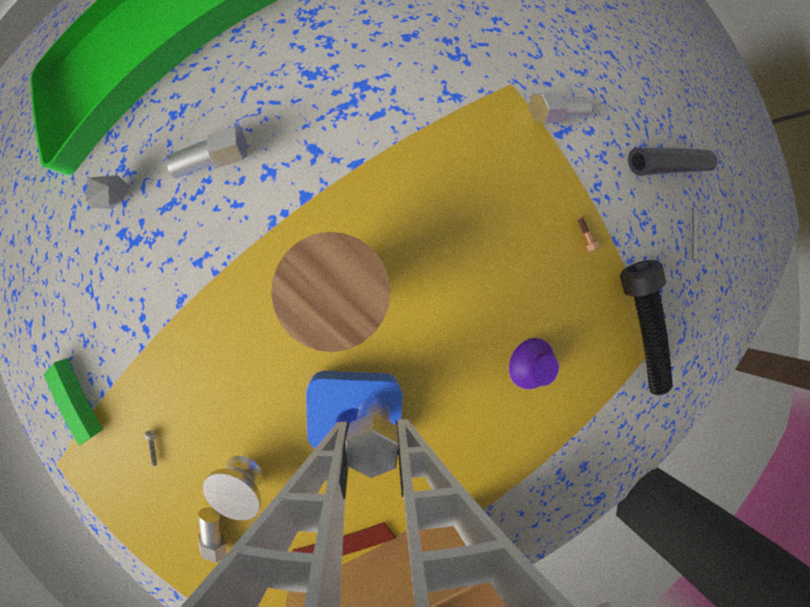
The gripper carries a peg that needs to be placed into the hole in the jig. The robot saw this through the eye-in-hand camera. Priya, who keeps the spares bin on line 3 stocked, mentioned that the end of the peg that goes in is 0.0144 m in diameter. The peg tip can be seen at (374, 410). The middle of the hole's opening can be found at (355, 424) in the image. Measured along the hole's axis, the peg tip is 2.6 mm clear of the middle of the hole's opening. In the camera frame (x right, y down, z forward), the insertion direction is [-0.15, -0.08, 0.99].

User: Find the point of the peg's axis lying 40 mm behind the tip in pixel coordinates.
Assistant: (371, 455)
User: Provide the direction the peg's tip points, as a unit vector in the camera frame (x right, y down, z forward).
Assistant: [-0.06, -0.08, 0.99]
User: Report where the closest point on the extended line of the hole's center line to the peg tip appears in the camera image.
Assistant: (355, 426)
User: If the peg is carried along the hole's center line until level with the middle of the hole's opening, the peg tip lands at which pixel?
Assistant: (374, 407)
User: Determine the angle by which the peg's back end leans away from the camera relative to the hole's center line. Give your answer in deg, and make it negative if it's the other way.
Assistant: 0
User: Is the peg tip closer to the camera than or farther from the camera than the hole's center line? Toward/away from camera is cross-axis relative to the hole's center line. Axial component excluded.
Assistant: closer
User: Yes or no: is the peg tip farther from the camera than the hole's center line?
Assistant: no
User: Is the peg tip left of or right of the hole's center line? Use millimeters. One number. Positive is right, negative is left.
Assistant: +9.6
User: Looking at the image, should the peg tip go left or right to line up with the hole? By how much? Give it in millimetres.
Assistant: left, 9.6 mm
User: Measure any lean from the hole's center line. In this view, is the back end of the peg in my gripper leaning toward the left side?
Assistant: Yes
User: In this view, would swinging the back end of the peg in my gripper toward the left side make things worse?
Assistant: Yes
